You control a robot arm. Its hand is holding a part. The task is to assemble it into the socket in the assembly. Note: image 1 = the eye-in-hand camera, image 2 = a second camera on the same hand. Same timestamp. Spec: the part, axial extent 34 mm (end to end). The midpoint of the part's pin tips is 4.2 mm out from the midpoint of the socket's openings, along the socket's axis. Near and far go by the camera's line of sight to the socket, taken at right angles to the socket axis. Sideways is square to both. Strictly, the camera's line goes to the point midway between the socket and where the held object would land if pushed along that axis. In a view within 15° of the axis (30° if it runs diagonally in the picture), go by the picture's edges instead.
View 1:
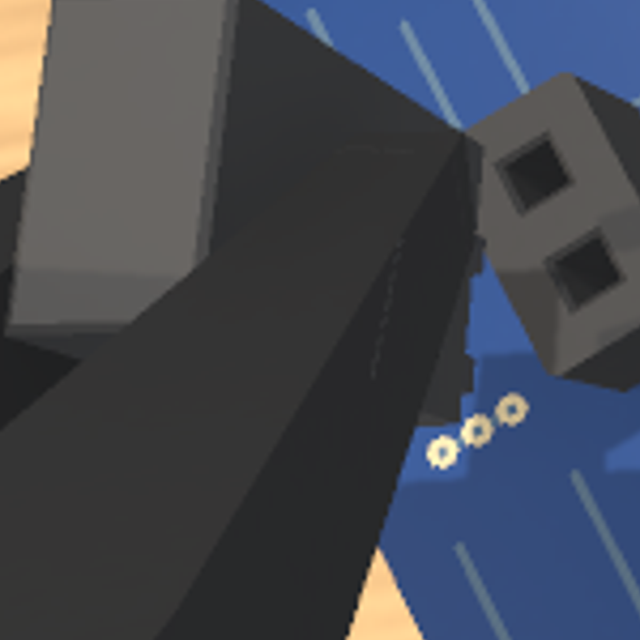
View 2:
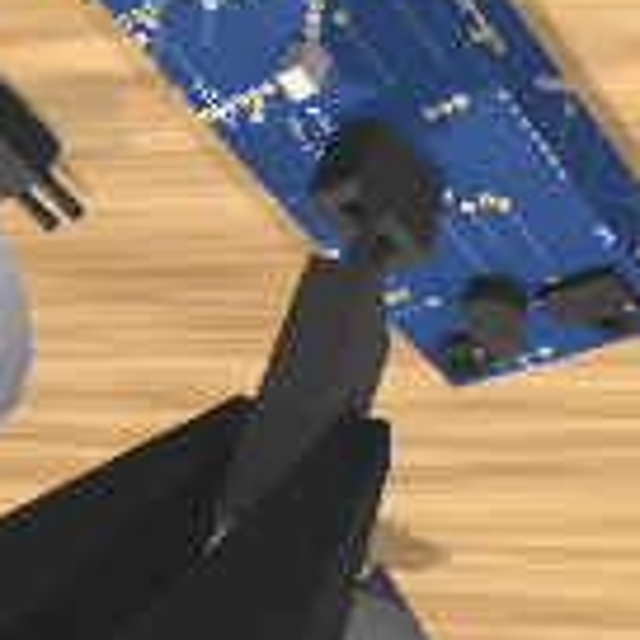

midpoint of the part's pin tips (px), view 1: [461, 316]
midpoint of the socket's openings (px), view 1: [559, 221]
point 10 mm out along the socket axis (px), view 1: [473, 189]
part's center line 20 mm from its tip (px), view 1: [286, 234]
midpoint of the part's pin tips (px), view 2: [376, 230]
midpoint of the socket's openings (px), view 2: [367, 229]
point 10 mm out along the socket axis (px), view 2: [343, 308]
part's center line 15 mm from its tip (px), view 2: [330, 361]
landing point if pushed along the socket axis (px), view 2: [386, 198]
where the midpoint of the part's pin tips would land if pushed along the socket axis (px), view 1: [497, 326]
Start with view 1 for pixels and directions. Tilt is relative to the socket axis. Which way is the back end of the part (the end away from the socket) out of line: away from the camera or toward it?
Toward it
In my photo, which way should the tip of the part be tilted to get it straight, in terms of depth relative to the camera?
Toward the camera
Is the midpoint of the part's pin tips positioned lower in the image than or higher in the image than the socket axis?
lower
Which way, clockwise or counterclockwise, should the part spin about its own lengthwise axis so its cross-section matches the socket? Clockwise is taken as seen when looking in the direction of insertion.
counterclockwise
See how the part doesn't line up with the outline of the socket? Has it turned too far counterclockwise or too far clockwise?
clockwise
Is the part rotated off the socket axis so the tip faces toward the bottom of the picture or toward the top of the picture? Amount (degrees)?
4° down
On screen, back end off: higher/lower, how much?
Higher, 4°
